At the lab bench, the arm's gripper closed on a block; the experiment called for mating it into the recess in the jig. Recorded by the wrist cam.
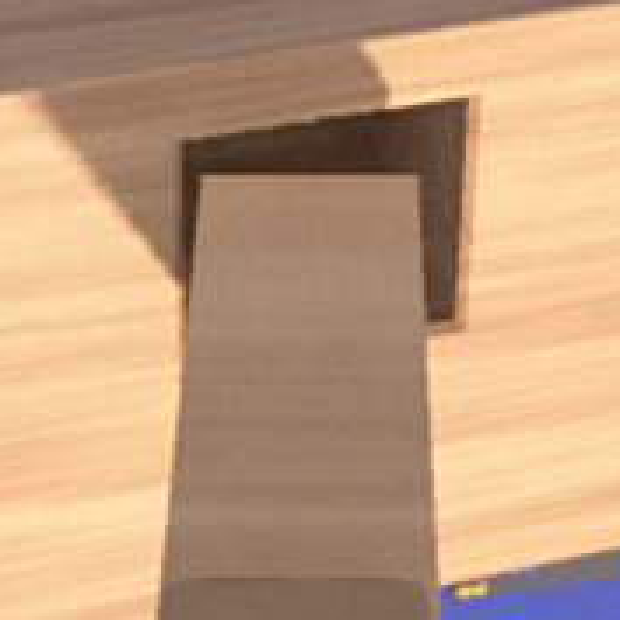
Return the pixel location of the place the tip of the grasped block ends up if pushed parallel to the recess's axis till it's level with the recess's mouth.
[298, 226]
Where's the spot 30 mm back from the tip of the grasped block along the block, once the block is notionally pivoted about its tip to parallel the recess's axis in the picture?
[422, 552]
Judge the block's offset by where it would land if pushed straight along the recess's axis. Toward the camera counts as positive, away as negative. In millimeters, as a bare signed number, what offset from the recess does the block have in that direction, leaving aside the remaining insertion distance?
2.7
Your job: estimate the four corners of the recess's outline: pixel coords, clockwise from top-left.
[183, 147], [472, 101], [458, 325], [186, 376]
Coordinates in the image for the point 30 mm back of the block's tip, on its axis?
[304, 538]
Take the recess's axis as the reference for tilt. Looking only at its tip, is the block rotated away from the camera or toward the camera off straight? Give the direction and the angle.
Away from the camera, 9°
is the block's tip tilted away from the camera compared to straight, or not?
yes
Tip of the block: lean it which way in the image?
Left
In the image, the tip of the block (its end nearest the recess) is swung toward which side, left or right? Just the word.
right
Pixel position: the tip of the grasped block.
[310, 259]
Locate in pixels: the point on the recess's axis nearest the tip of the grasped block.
[340, 273]
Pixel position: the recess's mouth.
[327, 240]
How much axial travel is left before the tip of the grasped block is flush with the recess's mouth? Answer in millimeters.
4.0 mm
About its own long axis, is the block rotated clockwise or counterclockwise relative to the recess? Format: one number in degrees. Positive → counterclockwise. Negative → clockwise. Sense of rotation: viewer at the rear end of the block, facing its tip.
1
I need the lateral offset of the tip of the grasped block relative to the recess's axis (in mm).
3.3 mm
